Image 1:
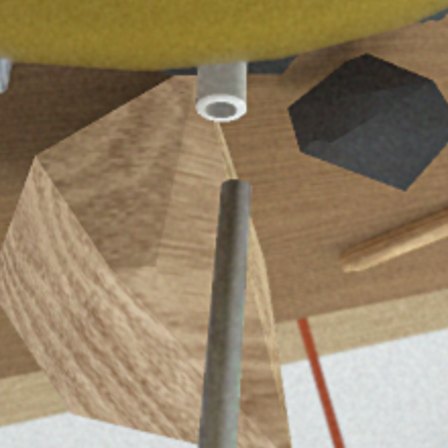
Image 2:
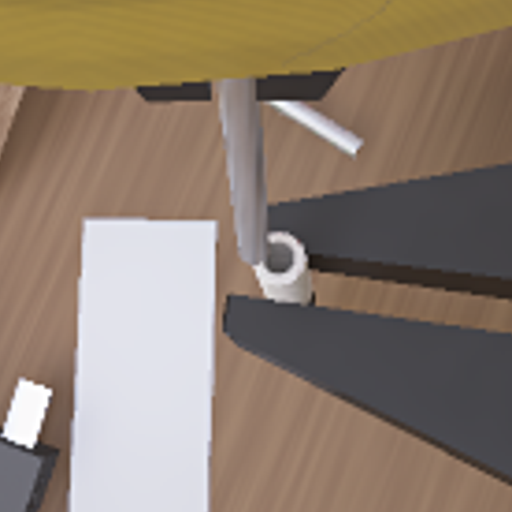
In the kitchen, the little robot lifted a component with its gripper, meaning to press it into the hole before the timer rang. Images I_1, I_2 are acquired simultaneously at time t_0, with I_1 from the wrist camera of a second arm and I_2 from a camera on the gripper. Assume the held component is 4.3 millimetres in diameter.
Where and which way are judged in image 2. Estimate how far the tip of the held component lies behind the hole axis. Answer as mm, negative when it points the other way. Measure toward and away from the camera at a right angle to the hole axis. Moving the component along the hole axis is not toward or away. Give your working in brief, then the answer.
Image 2: tip at (254, 249), hole at (278, 257)
Image 1: tip at (236, 186), hole at (221, 110)
Let g be the gap along the axis, d the offset away from image 2's camera, and s the offset to the right in image 2
s ≈ -2.8 mm
In image 2 it looks 2.0 mm out along the axis: 0.27 g + 0.96 d + 0.03 s = 2.0
In image 1 it looks 10.5 mm out along the axis: 0.87 g + 0.28 d - 0.41 s = 10.5
Solving: g = 11.1 mm, d = -0.9 mm
So: -0.9

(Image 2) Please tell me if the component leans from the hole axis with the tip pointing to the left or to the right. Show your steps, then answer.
Tip at (254, 249)
50 mm back along its center line: (238, 88)
If it were straight, that would be at (202, 111)
The difference has a component of 42.1 px to the right
At about 9.94 px/mm, that's 42.1 / 9.94 = 4.2 mm
Its back end leans asin(4.2 / 50) = 5° that way, so its tip points to the left
So: left

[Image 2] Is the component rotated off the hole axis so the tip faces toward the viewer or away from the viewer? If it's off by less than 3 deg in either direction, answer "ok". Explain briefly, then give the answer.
If it were straight, the component would be seen about 17° from end-on
It's seen about 18° from end-on
Its back end leans 18 - 17 = 1° away from the viewer, so its tip points toward the viewer
So: ok
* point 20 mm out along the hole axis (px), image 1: (218, 245)
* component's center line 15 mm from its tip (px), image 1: (228, 297)
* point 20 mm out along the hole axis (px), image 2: (265, 216)
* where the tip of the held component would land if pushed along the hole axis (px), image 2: (262, 270)
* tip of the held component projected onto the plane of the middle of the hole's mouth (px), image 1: (236, 116)

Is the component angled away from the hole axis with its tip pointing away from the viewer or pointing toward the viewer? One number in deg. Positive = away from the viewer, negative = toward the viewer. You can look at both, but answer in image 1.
3
